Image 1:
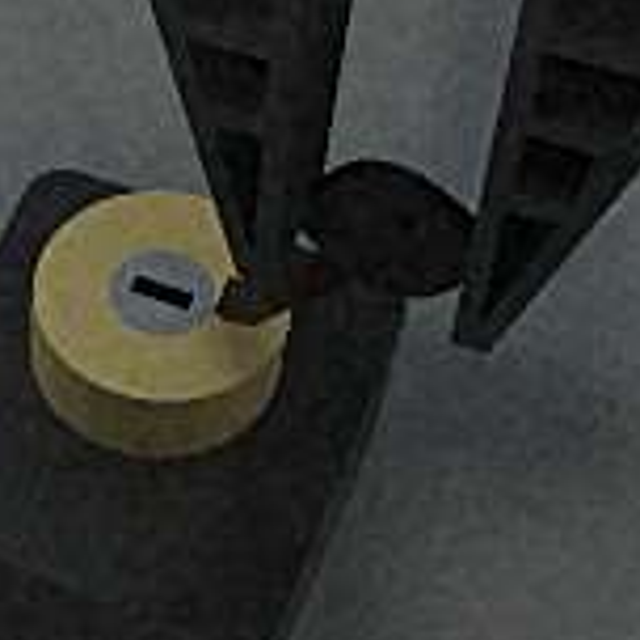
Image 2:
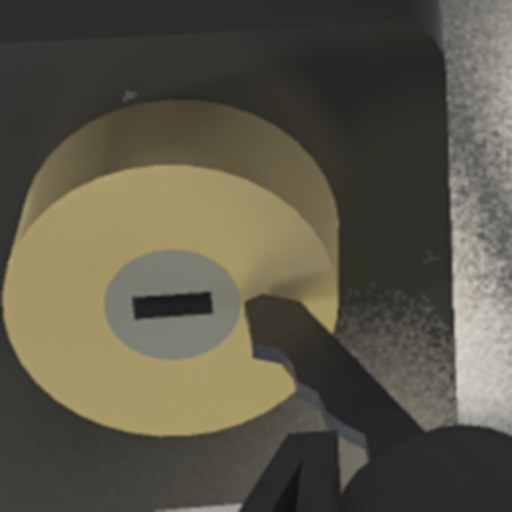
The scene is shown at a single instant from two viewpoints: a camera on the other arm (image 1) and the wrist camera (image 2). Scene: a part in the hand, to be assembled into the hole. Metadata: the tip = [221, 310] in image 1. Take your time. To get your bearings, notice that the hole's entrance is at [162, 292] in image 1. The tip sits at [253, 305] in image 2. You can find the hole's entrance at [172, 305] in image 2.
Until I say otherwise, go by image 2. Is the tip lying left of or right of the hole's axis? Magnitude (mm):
right, 7.4 mm

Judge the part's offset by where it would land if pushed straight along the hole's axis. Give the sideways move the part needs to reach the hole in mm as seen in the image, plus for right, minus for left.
-7.4 mm

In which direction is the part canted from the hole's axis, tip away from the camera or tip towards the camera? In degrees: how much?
towards, 1 deg

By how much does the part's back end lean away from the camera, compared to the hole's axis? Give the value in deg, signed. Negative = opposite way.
1

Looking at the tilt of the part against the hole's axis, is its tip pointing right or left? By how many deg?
left, 33 deg
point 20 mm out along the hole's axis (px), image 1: [175, 184]
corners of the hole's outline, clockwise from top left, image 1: [137, 274], [195, 294], [187, 311], [129, 291]
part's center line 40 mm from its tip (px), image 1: [432, 211]
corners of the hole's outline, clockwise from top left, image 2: [131, 296], [211, 290], [213, 313], [134, 319]
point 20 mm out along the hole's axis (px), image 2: [153, 446]
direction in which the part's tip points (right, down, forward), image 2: [-0.64, -0.42, 0.65]
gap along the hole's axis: 0.8 mm
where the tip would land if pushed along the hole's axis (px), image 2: [253, 300]
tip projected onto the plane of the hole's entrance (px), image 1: [221, 314]

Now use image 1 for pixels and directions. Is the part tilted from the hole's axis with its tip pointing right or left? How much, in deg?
left, 29 deg

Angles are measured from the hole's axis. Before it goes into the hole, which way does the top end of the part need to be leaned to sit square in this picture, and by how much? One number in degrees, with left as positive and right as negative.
29°

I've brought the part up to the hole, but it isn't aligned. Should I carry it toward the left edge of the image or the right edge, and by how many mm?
The left edge, 7.3 mm

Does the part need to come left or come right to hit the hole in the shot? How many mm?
Left, 7.3 mm
